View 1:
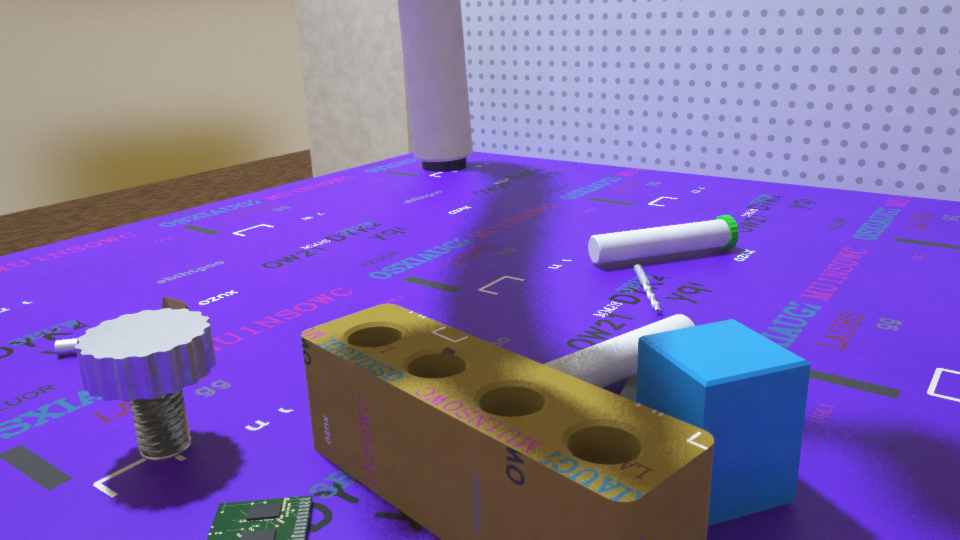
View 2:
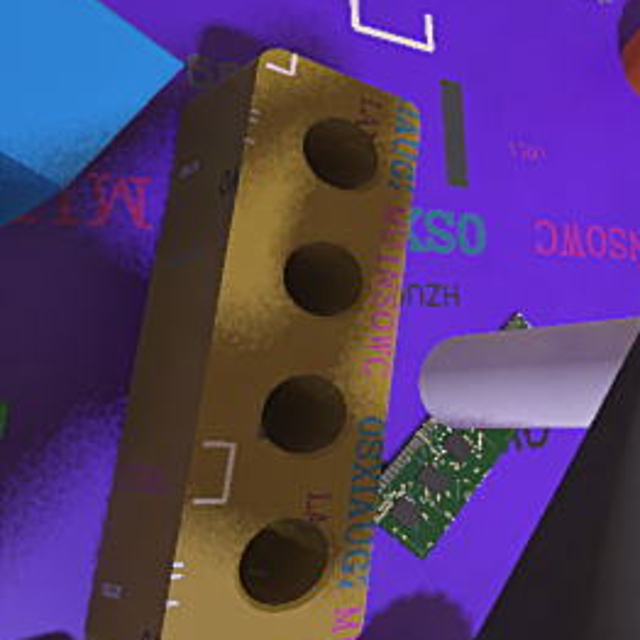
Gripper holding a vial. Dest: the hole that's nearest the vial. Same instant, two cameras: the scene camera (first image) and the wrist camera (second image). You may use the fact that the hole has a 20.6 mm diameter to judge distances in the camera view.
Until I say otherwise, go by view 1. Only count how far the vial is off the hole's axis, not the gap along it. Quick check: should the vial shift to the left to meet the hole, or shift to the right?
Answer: It should shift to the left.

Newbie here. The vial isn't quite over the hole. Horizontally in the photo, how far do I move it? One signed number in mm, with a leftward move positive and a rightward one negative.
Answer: +5.8 mm

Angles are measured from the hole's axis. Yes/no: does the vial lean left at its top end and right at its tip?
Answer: yes

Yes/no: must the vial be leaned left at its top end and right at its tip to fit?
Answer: no
